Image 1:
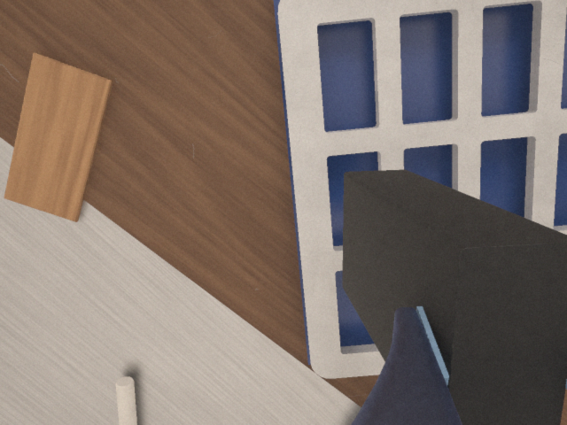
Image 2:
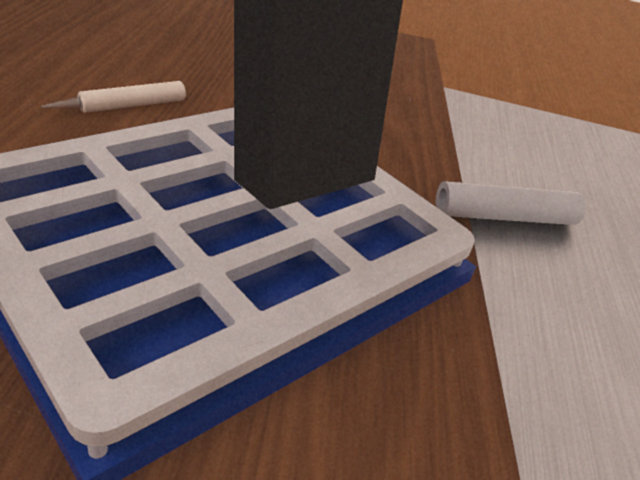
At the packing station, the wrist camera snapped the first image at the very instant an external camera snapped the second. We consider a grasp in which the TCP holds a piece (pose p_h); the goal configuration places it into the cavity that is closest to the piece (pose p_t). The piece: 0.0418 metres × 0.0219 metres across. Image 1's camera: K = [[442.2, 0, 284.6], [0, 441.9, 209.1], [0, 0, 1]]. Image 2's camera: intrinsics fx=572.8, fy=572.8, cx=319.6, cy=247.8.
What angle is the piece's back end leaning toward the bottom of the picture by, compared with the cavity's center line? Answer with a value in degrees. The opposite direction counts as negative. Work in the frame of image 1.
-1.1
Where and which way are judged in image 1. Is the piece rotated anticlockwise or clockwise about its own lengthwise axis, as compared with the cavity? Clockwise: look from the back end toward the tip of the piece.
Clockwise
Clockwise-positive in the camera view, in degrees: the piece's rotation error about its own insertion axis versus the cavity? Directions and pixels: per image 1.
4.5°
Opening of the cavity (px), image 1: [356, 202]
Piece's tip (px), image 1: [374, 230]
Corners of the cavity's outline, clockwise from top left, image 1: [326, 156], [380, 150], [384, 246], [333, 251]
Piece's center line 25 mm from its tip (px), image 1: [400, 255]
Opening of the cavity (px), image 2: [289, 271]
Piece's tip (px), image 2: [306, 179]
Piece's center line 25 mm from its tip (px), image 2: [312, 105]
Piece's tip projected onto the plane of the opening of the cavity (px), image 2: [289, 271]
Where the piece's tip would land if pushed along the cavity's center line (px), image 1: [356, 202]
